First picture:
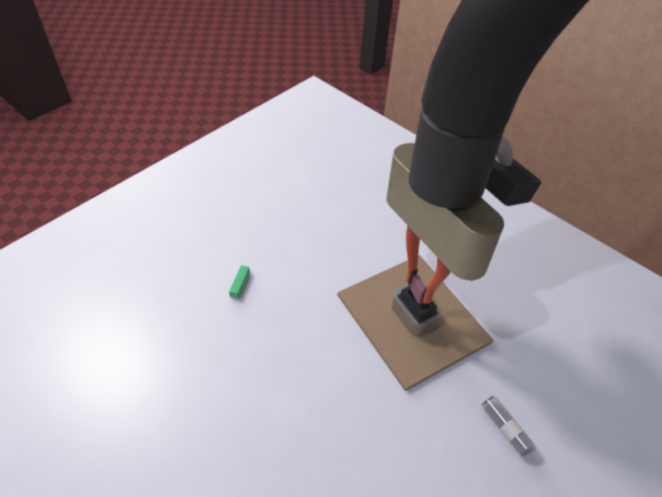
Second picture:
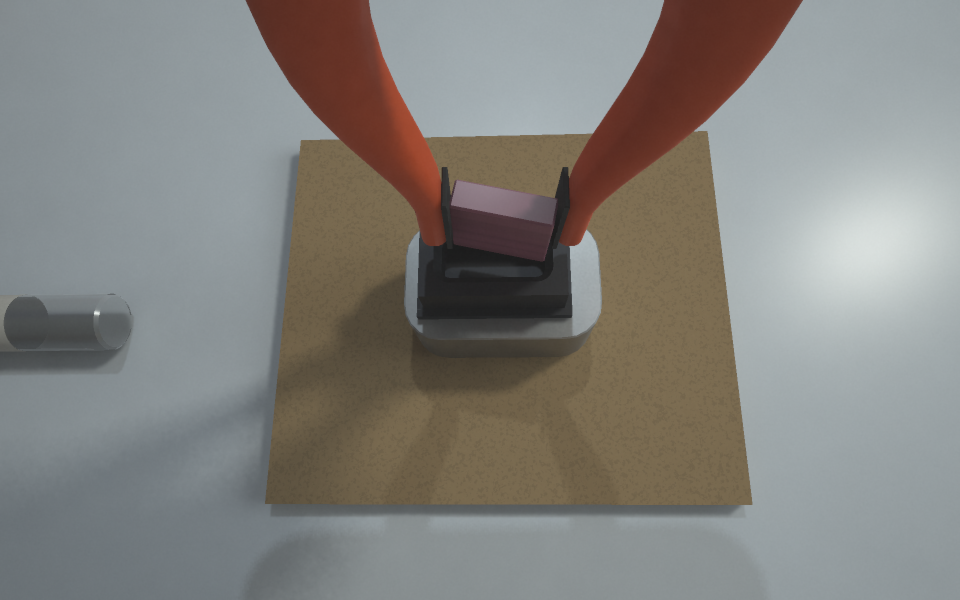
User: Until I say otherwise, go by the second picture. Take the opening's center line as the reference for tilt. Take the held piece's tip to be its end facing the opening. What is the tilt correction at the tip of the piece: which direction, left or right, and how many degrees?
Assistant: Right, 2.3°
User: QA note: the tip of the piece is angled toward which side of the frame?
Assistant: Left
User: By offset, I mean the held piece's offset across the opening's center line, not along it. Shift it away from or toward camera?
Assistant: Toward
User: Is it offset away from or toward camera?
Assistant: Away
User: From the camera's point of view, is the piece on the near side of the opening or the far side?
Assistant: The far side.
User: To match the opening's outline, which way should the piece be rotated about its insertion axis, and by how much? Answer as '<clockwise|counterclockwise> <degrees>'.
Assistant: counterclockwise 11.8
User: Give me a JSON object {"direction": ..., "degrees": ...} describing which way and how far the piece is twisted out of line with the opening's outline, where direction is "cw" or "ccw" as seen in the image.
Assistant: {"direction": "cw", "degrees": 11.8}
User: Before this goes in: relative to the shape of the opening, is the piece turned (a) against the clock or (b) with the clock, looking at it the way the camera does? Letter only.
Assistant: b
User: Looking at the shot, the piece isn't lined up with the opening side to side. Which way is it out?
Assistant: Right
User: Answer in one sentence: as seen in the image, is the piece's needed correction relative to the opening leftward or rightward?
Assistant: Its needed correction is leftward.
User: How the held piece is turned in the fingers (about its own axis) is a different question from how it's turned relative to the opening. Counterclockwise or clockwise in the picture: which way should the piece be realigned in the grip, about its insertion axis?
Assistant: counterclockwise
